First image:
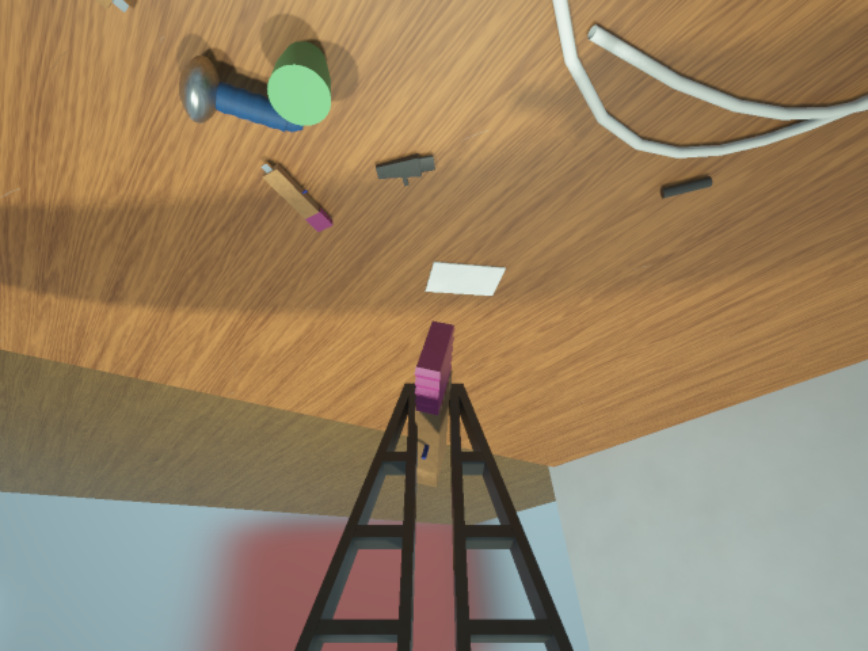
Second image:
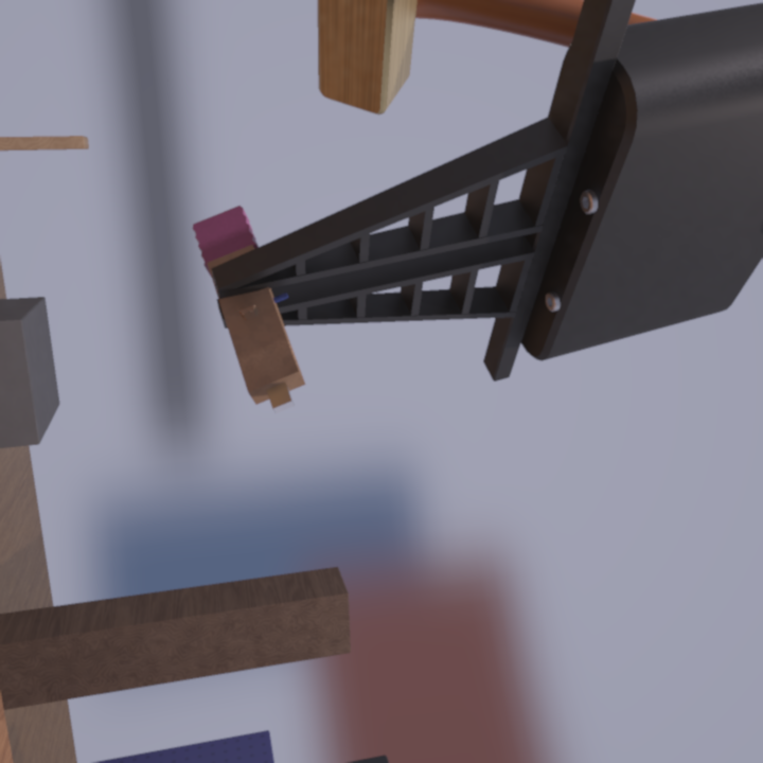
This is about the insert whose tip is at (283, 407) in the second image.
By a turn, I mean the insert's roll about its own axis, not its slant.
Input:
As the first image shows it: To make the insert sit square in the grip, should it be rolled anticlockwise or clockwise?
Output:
Anticlockwise

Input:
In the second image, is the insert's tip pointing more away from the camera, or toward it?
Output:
Toward

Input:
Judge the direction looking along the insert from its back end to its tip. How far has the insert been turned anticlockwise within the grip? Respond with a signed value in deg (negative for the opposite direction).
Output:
-14
